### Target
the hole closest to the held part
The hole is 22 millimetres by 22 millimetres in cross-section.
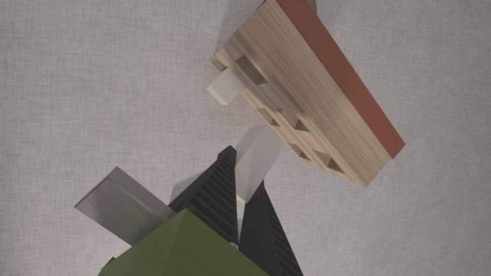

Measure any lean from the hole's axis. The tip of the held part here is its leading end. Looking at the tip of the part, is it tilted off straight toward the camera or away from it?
Away
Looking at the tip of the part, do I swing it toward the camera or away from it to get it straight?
Toward
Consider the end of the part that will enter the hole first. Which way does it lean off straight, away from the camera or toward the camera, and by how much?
Away from the camera, 14°
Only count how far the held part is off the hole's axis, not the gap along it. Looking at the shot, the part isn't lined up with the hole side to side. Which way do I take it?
Right
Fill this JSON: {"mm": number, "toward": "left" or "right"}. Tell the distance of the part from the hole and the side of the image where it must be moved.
{"mm": 4.9, "toward": "right"}
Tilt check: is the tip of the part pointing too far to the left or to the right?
left
